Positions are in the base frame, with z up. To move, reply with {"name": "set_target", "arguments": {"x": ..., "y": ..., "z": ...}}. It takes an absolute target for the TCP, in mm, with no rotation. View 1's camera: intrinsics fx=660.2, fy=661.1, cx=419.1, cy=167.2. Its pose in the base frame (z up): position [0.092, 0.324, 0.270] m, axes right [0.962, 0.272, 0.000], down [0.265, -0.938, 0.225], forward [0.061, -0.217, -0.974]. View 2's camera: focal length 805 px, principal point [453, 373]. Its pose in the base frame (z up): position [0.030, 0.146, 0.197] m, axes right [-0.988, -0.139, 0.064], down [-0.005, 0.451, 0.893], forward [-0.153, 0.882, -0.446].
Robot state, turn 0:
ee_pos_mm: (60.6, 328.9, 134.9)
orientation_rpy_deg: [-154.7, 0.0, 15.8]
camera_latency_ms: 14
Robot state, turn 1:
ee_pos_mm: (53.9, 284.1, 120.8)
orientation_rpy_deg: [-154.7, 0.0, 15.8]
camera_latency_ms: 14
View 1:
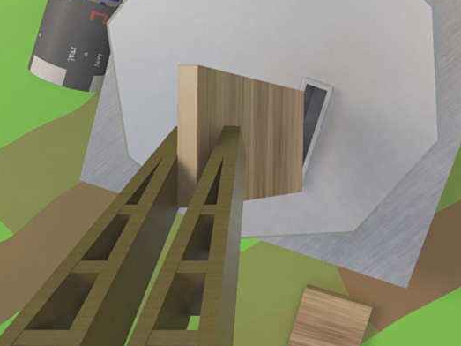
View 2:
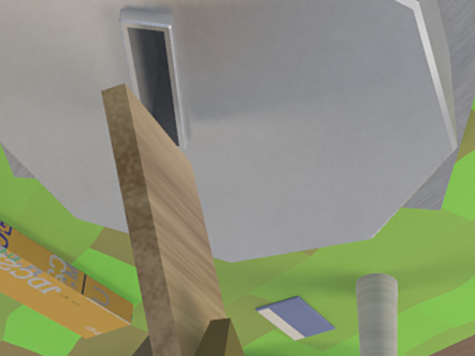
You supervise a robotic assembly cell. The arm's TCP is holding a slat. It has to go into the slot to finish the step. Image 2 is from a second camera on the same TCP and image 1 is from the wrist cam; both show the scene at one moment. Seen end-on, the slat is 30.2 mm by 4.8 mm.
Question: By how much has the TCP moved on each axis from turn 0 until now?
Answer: (-6.7, -44.8, -14.1)

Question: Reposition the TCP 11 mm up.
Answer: {"name": "set_target", "arguments": {"x": 53.9, "y": 284.1, "z": 131.8}}
